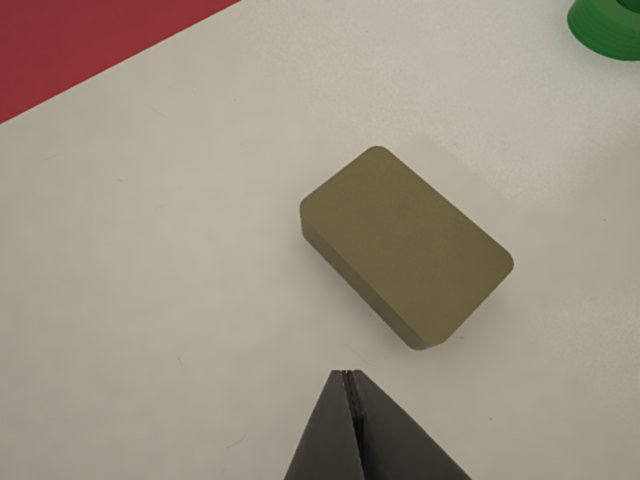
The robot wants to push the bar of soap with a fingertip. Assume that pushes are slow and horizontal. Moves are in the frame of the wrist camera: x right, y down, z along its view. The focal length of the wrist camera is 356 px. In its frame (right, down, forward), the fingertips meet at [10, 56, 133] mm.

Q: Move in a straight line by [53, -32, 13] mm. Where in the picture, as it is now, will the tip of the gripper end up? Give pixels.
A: [472, 298]

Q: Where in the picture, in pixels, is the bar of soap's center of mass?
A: [397, 244]

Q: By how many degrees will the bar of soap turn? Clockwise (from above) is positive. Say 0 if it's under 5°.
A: -35

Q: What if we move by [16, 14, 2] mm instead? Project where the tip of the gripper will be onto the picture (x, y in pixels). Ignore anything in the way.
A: [388, 423]

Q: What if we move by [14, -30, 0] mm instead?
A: [383, 310]

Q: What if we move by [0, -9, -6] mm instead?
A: [346, 372]

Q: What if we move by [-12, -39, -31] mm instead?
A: [312, 300]

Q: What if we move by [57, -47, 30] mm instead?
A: [466, 258]
